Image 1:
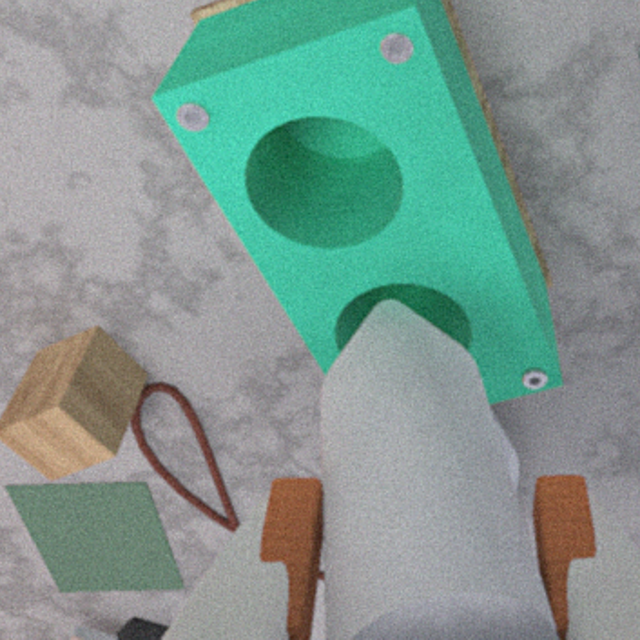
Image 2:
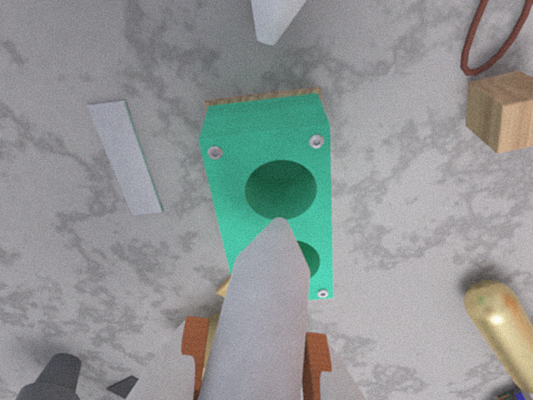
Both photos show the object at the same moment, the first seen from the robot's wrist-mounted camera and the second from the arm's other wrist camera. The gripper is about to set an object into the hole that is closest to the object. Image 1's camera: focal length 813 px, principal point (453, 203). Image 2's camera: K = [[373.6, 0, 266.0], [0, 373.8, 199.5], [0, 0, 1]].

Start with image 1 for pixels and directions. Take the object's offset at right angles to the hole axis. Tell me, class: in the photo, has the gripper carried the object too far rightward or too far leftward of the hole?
It has carried it too far leftward.
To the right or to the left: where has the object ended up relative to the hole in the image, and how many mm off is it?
To the left, 3 mm
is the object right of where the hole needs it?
no
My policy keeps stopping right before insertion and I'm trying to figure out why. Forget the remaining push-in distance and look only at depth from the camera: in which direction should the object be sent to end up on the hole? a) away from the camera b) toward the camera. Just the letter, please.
a
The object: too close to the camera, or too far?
Too close
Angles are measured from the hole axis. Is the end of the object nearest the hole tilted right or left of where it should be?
left
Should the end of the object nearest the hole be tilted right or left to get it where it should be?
right
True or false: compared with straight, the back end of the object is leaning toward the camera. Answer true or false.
true
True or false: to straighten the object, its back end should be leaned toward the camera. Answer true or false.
false
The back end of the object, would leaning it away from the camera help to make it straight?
Yes
